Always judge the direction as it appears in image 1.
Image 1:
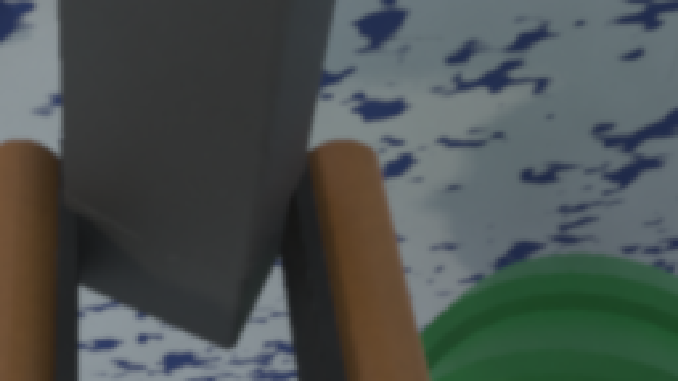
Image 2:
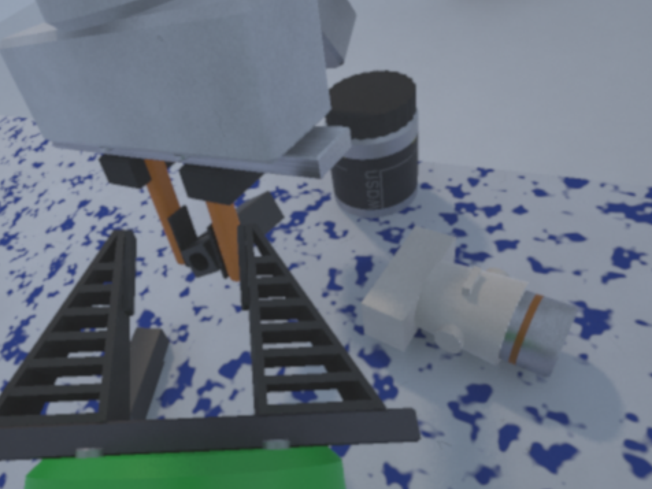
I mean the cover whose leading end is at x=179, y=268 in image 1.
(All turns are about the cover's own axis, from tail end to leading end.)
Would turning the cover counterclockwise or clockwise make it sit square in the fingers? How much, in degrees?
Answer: 28.0° counterclockwise
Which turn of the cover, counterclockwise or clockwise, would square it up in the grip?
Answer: counterclockwise
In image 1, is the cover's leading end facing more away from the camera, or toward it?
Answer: away
